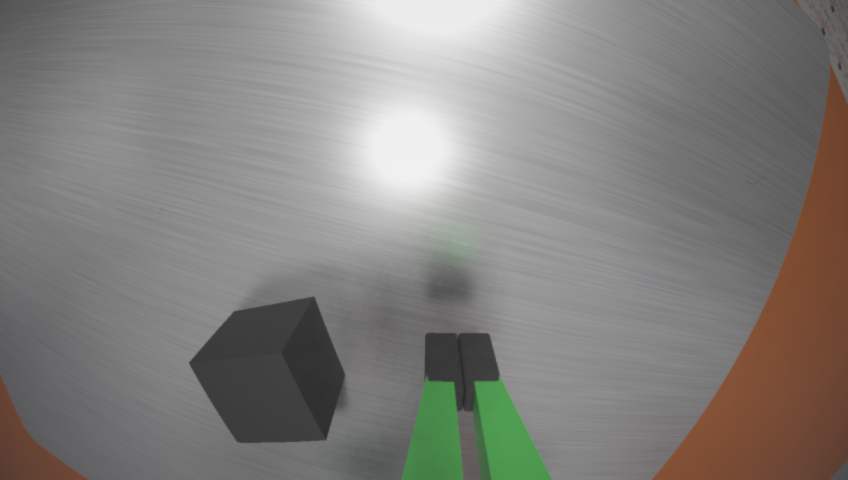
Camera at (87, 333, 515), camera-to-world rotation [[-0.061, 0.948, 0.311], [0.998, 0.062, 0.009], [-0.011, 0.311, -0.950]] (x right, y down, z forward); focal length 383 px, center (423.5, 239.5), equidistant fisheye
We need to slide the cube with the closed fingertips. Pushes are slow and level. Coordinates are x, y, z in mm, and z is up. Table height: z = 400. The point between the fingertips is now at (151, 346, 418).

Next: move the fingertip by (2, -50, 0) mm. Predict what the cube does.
It slides, and turns counterclockwise by about 25° (seen from above).

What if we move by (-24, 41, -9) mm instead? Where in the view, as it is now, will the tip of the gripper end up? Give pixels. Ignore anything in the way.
(590, 266)

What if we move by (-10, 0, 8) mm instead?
(462, 329)

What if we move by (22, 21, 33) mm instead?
(531, 473)

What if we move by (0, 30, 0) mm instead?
(552, 344)

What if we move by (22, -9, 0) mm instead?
(424, 395)
